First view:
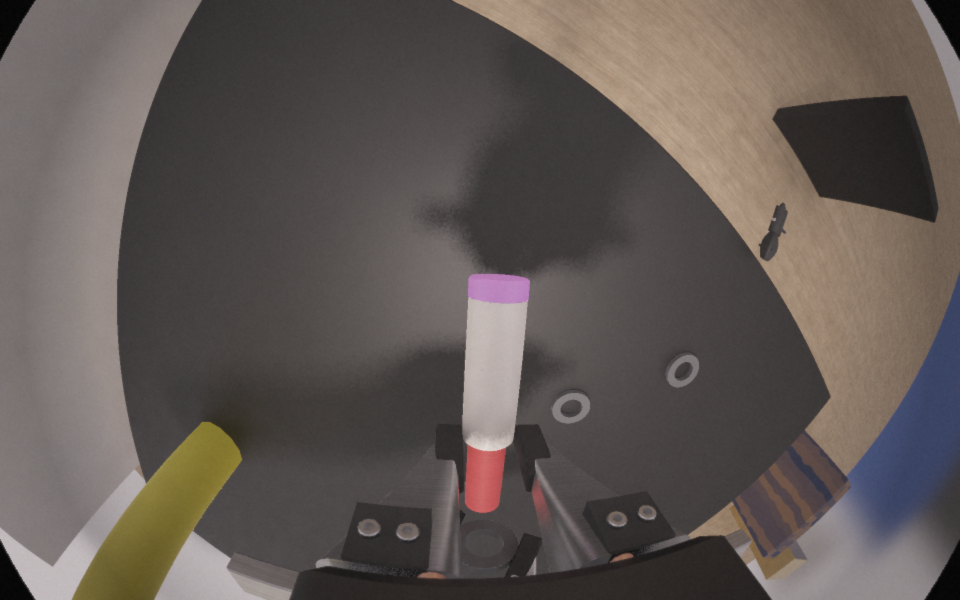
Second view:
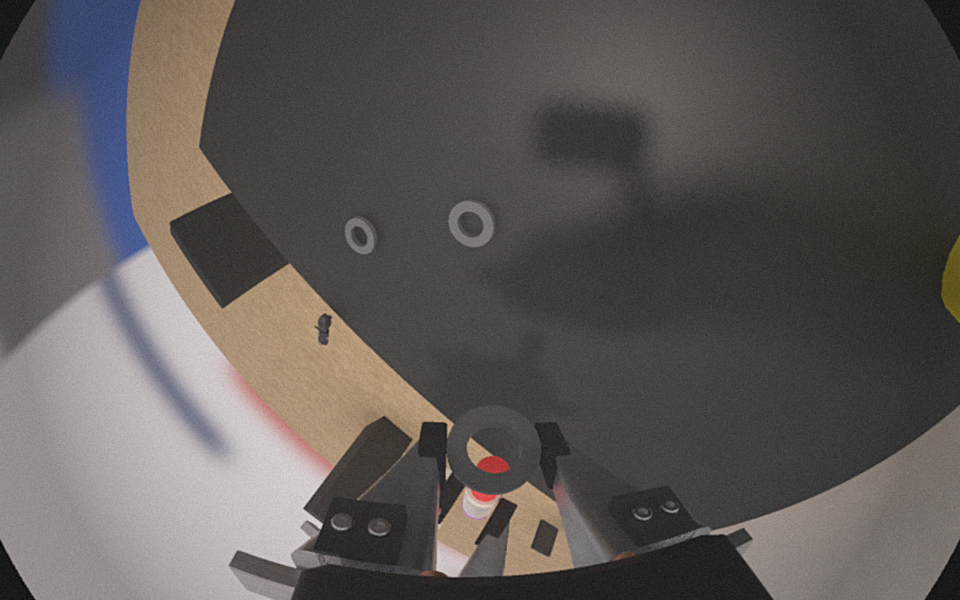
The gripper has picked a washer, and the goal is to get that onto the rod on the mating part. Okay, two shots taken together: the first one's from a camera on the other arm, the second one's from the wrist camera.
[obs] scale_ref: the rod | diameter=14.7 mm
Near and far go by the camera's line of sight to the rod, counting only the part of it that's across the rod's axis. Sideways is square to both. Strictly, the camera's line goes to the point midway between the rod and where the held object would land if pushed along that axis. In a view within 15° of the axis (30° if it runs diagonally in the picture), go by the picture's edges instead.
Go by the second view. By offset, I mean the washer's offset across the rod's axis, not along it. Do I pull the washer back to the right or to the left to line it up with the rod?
right

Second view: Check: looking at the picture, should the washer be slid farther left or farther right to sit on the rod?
Farther right

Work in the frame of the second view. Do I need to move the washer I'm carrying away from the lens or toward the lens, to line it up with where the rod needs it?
I need to move it away from the lens.

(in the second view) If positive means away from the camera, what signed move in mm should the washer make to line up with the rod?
+1.3 mm

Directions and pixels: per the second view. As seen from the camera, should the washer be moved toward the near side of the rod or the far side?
far
